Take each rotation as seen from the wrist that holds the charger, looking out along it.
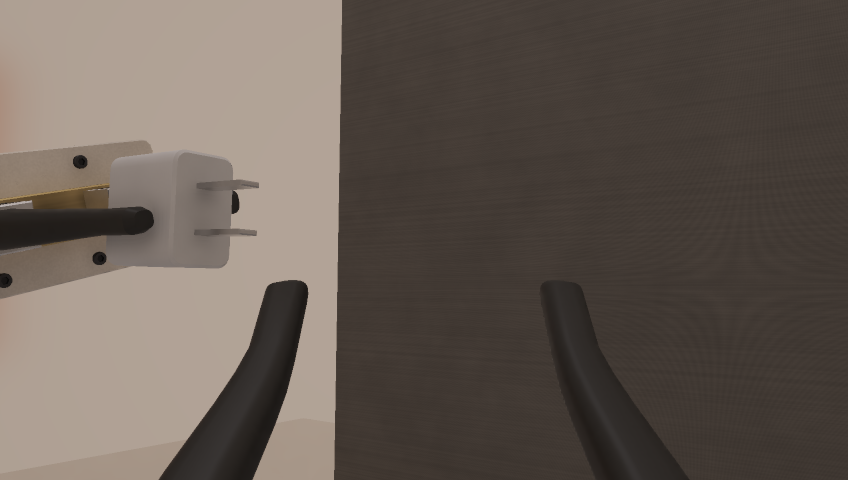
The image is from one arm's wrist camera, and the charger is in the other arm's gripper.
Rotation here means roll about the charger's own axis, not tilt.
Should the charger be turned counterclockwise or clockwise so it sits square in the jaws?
clockwise
